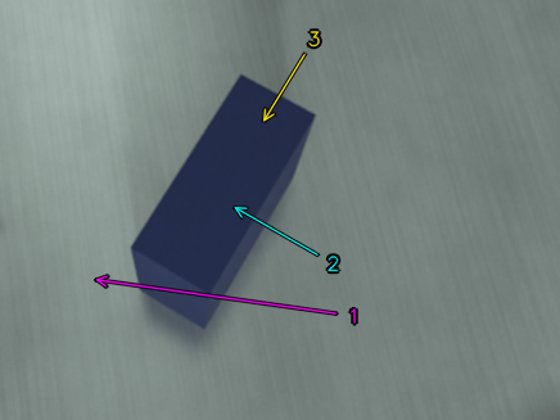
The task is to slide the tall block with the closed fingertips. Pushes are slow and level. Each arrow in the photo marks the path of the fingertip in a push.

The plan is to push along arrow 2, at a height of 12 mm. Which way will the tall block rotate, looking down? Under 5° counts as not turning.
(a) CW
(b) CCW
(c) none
b
